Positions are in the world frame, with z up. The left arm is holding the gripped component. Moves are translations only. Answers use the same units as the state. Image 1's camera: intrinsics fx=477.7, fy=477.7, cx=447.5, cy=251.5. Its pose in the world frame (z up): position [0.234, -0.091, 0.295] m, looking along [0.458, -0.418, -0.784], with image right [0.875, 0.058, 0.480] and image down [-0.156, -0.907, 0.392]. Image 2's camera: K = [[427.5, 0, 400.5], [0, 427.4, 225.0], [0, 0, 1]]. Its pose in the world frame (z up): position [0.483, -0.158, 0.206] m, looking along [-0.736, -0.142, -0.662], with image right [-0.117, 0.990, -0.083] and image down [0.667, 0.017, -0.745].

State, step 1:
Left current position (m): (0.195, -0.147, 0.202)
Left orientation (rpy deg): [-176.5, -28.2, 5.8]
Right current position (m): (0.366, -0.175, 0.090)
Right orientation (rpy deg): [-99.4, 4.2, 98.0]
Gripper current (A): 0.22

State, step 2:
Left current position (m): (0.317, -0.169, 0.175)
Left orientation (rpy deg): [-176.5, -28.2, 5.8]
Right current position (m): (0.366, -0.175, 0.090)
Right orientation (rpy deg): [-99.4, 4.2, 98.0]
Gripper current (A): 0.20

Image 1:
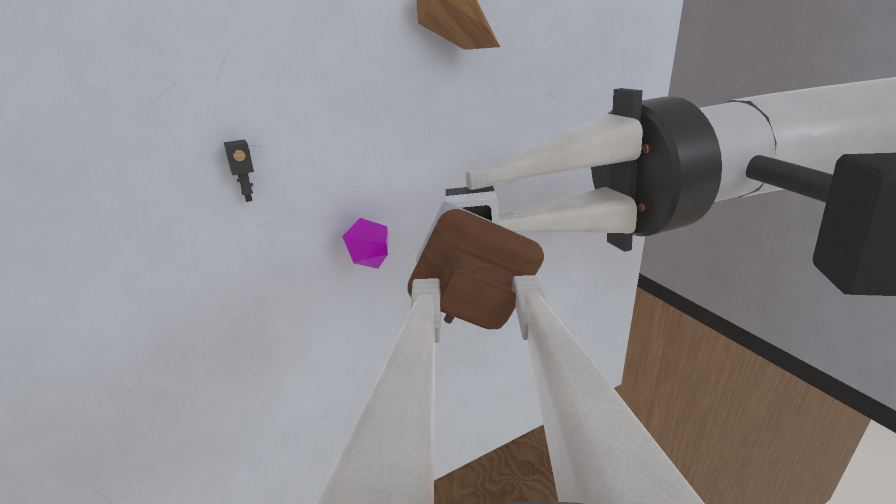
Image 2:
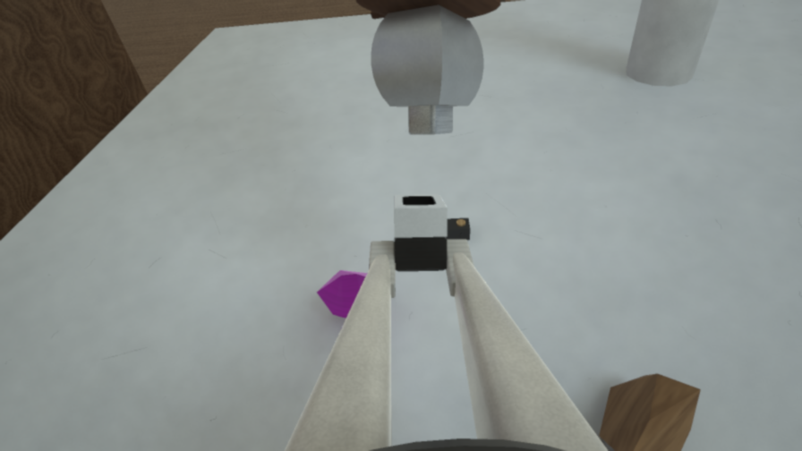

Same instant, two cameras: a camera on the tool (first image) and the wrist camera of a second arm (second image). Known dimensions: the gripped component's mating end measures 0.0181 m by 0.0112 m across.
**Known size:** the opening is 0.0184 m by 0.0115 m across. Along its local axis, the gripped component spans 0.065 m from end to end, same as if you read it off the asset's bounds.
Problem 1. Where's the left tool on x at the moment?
0.317
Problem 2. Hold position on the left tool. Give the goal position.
(0.317, -0.169, 0.175)
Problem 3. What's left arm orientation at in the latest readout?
[-176.5, -28.2, 5.8]
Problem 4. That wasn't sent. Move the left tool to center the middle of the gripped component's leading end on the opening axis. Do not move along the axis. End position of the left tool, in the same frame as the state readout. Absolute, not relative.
(0.321, -0.174, 0.177)
